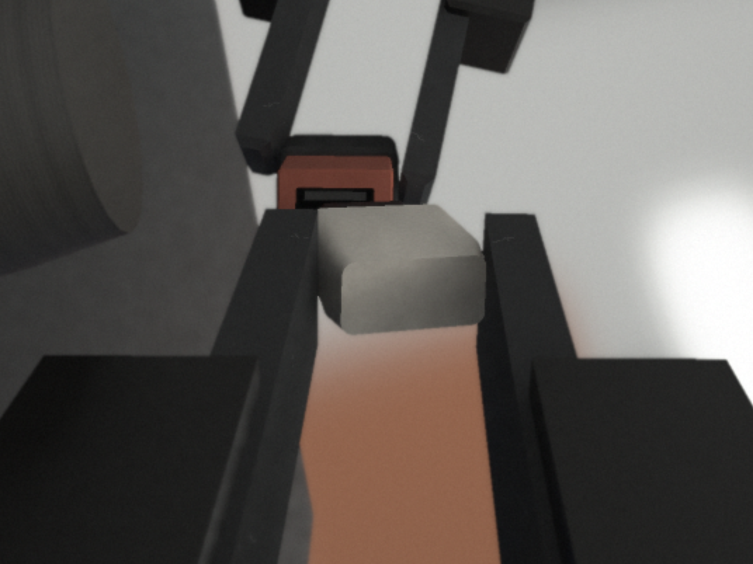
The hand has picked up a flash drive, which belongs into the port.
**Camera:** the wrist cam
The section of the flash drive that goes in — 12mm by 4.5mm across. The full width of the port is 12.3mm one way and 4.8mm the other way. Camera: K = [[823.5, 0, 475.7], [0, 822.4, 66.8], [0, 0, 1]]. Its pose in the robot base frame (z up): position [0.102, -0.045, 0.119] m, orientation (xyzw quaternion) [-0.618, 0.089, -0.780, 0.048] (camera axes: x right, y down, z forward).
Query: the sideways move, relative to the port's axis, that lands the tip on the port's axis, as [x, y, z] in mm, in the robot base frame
[0.4, 1.5, -4.0]
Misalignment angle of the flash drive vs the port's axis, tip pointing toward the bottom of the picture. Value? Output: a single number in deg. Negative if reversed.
-1.2
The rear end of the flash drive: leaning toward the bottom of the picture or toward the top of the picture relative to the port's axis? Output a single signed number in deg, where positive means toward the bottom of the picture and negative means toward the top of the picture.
+1.2
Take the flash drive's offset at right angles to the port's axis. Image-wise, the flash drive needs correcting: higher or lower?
Higher
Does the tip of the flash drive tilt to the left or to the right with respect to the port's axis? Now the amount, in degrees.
9.8 deg left
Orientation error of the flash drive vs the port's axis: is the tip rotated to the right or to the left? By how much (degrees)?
9.8 deg left
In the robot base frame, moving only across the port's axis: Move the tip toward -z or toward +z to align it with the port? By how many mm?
4 mm -z
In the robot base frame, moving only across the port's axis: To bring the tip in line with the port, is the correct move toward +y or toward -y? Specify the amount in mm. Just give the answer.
2 mm +y
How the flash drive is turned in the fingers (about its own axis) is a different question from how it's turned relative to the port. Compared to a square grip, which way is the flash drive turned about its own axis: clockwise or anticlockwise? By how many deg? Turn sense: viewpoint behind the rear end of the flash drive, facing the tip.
0.2 deg anticlockwise
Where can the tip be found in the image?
[362, 216]
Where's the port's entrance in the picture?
[335, 202]
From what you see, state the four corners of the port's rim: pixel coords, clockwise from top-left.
[295, 187], [374, 187], [374, 217], [295, 217]
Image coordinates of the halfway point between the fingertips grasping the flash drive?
[399, 274]
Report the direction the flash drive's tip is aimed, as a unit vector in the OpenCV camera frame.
[-0.30, -0.07, 0.95]
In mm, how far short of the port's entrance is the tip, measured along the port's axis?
Hard to tell when looking along the axis: probably 0 to 15 mm. A look from the side would settle it.
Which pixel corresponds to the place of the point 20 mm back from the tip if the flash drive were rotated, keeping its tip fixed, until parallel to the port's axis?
[361, 253]
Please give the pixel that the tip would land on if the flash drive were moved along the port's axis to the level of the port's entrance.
[362, 206]
